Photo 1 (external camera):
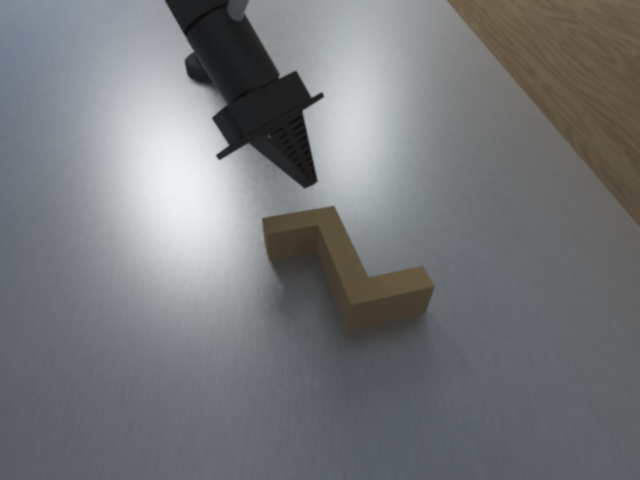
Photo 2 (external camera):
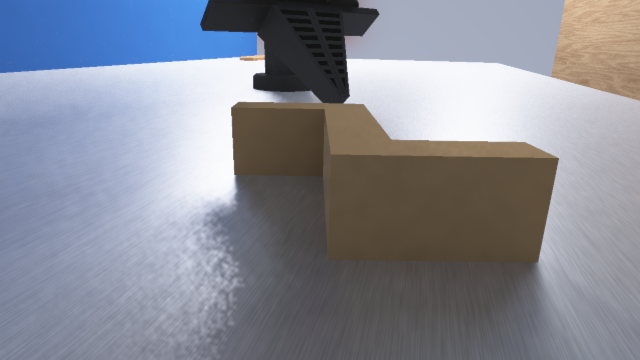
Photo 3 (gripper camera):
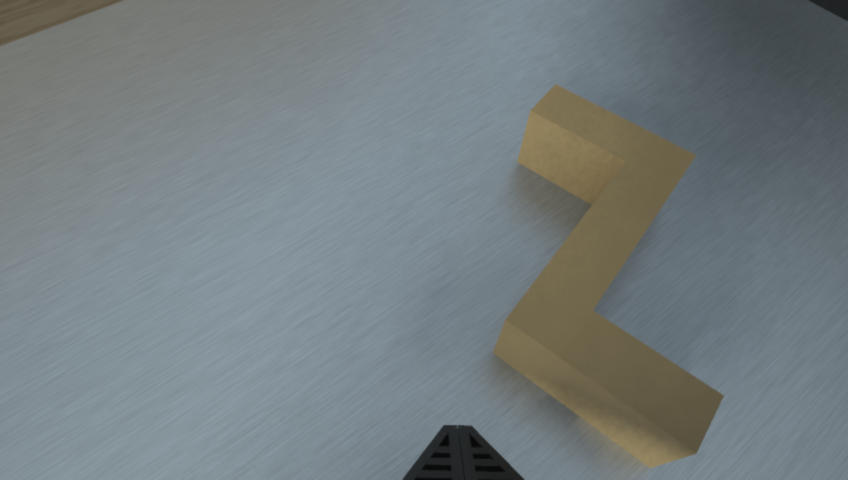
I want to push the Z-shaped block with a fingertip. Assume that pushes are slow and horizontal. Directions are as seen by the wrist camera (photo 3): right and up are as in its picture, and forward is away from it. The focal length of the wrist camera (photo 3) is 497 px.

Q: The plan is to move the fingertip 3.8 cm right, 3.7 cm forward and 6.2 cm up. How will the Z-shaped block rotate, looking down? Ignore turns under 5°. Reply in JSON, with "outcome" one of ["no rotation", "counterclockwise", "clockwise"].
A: {"outcome": "clockwise"}
